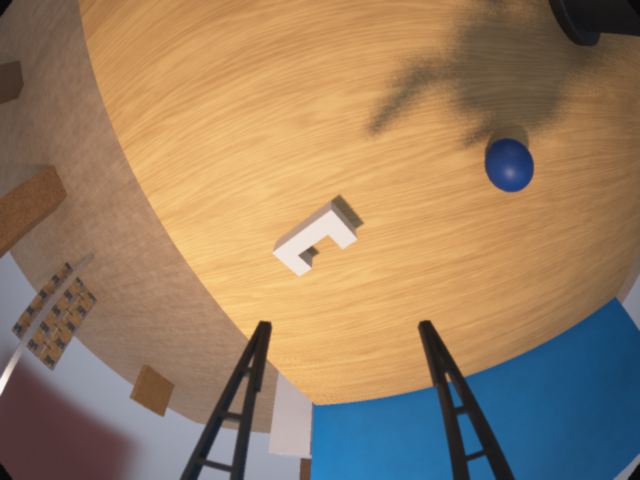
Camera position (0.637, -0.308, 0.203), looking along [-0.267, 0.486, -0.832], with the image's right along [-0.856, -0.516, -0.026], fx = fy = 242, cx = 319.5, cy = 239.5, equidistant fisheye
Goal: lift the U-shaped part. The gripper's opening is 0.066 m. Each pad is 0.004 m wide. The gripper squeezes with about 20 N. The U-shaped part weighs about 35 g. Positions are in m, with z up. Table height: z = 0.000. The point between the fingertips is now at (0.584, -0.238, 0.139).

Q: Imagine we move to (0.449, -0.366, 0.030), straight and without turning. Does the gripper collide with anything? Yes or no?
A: Yes
